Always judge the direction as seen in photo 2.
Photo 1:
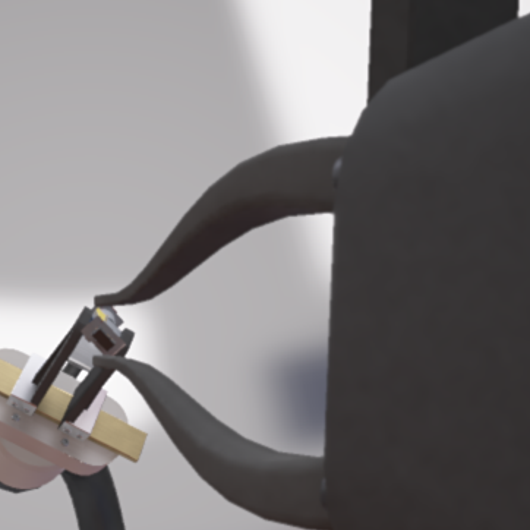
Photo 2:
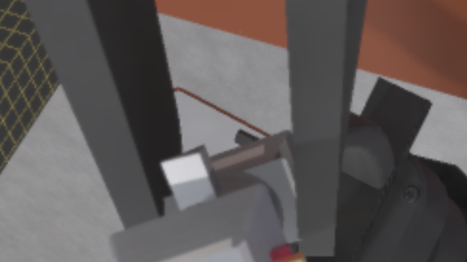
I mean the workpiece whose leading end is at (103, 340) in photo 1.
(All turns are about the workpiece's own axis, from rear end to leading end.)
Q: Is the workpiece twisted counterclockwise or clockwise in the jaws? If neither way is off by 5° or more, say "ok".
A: counterclockwise

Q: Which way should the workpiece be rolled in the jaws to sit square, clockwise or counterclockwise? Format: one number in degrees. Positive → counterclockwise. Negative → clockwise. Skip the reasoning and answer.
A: -19
